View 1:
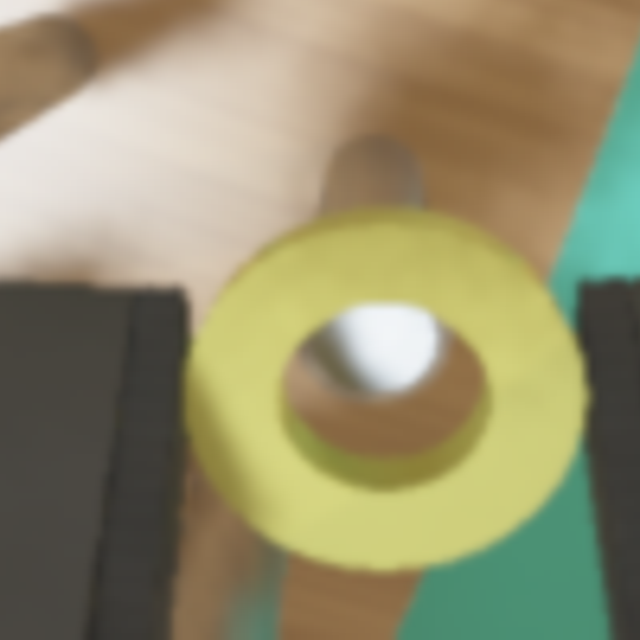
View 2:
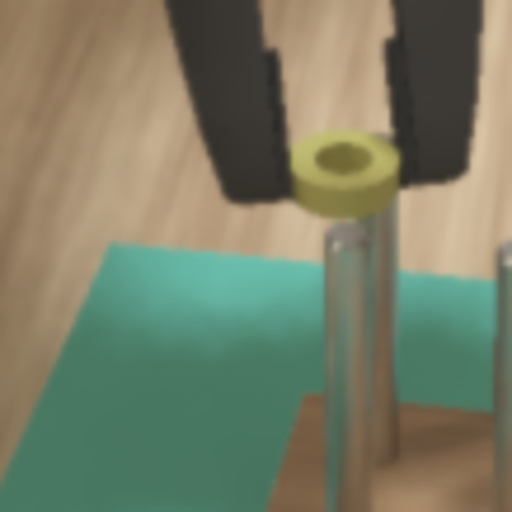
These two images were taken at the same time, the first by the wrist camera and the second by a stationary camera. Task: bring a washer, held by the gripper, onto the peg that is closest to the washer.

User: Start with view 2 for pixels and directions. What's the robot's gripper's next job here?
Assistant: It's lined up and straight, so slide it straight on.
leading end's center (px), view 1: (384, 372)
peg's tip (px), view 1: (372, 339)
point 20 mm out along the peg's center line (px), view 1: (371, 462)
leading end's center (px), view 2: (343, 190)
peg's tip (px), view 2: (347, 232)
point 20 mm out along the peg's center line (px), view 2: (346, 97)
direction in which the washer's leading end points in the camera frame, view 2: [0.00, 0.92, 0.39]
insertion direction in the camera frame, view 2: [0.01, 0.92, 0.39]
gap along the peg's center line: 6.3 mm
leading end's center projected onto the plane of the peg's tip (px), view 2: (344, 232)
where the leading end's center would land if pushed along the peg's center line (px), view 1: (383, 339)
